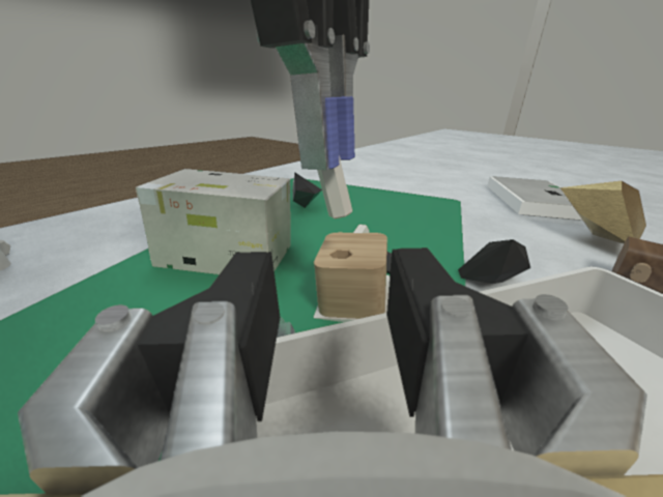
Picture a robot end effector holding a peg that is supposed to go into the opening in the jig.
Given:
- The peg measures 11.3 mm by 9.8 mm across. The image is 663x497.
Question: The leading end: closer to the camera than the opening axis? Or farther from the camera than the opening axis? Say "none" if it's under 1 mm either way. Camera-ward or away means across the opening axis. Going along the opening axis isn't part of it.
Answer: closer
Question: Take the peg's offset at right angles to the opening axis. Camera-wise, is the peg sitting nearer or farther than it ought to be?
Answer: nearer
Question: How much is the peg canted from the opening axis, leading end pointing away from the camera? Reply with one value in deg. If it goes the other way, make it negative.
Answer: -3
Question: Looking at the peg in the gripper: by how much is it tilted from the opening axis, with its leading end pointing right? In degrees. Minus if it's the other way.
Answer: 11
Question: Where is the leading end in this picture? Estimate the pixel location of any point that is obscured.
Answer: (341, 215)
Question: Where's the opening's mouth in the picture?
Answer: (341, 253)
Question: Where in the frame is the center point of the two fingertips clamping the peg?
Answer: (329, 162)
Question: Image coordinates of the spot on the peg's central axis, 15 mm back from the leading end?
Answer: (333, 183)
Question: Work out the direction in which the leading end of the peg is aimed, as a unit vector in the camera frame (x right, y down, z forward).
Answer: [0.24, 0.90, 0.36]
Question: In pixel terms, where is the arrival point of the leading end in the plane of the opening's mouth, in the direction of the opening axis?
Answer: (343, 257)
